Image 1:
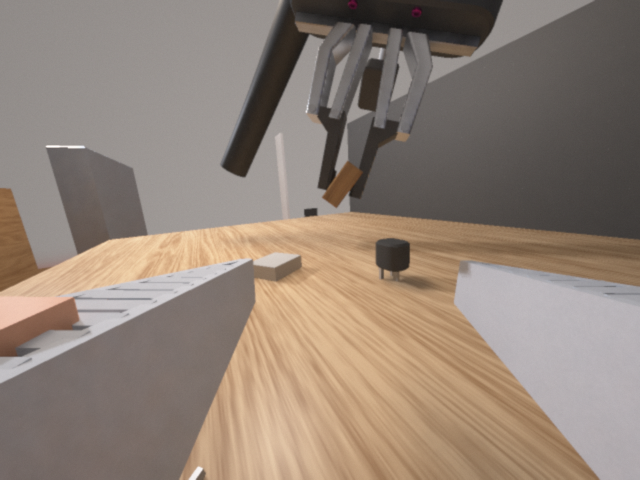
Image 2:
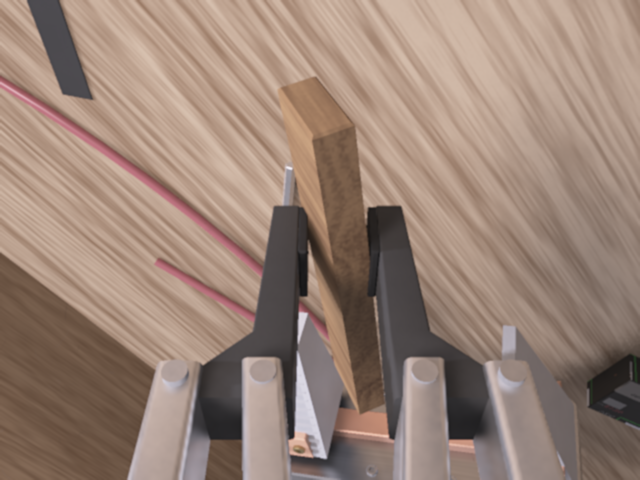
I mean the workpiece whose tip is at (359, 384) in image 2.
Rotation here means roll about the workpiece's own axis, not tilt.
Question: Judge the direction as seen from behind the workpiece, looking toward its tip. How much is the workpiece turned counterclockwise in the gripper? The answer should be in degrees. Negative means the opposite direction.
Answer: 22

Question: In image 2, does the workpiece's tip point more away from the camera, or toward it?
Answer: away
